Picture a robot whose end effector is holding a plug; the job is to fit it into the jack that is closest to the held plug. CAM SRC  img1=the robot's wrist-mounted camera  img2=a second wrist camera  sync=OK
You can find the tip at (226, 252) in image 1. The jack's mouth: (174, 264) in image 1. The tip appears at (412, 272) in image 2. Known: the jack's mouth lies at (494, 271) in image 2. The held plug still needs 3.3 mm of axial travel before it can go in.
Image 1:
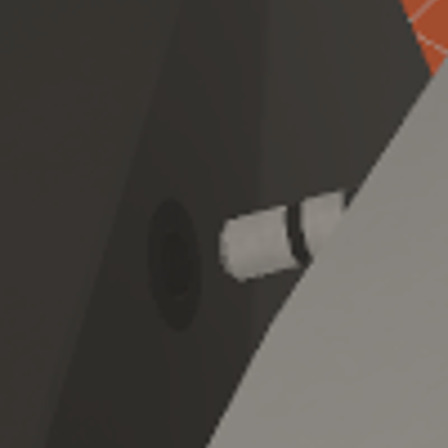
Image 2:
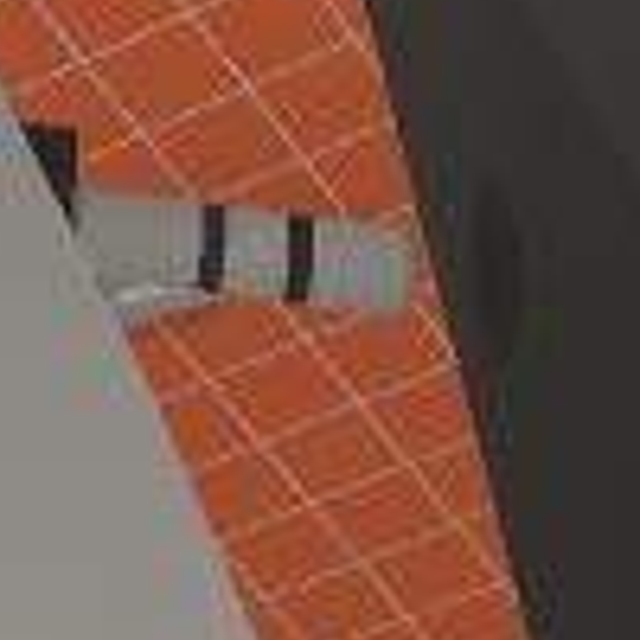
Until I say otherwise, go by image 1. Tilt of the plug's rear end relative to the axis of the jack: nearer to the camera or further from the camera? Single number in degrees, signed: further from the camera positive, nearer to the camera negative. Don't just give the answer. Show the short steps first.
If it were straight, the plug would be seen about 68° from end-on
It's seen about 73° from end-on
Its rear end leans 73 - 68 = 5° further from the camera, so its tip points nearer to the camera
=> 5
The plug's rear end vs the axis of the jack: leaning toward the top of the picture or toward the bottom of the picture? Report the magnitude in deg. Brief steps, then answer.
Tip at (226, 252)
10 mm back along its center line: (389, 209)
If it were straight, that would be at (387, 223)
The difference has a component of 14.3 px toward the top of the picture
At about 17.73 px/mm, that's 14.3 / 17.73 = 0.8 mm
Its rear end leans asin(0.8 / 10) = 5° that way, so its tip points toward the bottom of the picture
=> Up, 5°
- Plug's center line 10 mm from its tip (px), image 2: (164, 242)
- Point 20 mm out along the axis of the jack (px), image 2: (1, 262)
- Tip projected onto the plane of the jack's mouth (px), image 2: (493, 274)
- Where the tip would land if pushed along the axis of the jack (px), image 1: (173, 262)
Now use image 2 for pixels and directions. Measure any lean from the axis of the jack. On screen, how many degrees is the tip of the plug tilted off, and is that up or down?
6°, down
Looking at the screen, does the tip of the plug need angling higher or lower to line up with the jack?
Higher
